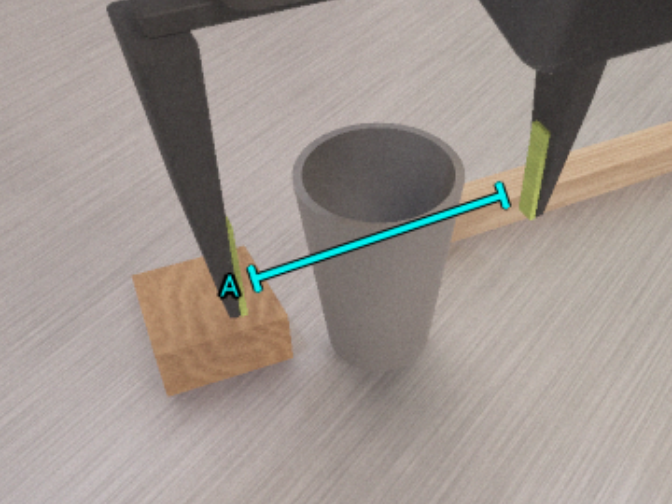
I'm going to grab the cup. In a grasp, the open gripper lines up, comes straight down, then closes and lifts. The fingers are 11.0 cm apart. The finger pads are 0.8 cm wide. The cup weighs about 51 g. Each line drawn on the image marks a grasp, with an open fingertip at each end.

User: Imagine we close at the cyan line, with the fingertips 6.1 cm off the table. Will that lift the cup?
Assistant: Yes
